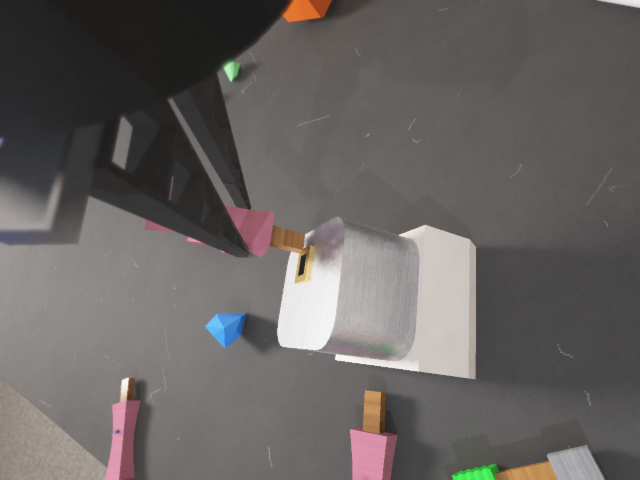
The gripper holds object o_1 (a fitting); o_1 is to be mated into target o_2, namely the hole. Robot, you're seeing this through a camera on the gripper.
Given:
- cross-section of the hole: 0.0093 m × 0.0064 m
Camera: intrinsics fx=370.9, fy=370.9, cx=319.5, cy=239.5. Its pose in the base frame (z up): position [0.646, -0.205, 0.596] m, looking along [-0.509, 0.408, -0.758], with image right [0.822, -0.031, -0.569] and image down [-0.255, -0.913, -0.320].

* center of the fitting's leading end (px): (302, 243)
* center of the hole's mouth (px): (302, 264)
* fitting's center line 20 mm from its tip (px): (261, 233)
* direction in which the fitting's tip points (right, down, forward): [0.90, 0.24, 0.37]
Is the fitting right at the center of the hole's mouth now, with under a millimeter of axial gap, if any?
yes
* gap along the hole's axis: 0.0 cm
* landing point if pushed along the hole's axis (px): (302, 243)
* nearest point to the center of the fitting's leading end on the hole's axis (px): (301, 264)
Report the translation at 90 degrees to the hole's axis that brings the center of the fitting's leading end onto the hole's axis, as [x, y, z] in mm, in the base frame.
[1.1, -11.2, 1.9]
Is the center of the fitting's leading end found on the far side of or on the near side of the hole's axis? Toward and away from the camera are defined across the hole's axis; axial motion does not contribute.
far side
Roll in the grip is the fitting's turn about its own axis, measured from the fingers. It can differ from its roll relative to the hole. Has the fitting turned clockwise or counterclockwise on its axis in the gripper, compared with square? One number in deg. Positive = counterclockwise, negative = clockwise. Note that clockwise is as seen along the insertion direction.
0
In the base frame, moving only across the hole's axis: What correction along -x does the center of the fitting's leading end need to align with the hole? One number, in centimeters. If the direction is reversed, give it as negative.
-0.1
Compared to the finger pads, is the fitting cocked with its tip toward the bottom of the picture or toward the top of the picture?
down
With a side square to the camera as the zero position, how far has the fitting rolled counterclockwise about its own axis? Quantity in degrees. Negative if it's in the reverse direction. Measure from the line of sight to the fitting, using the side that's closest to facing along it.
+23
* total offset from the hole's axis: 1.1 cm
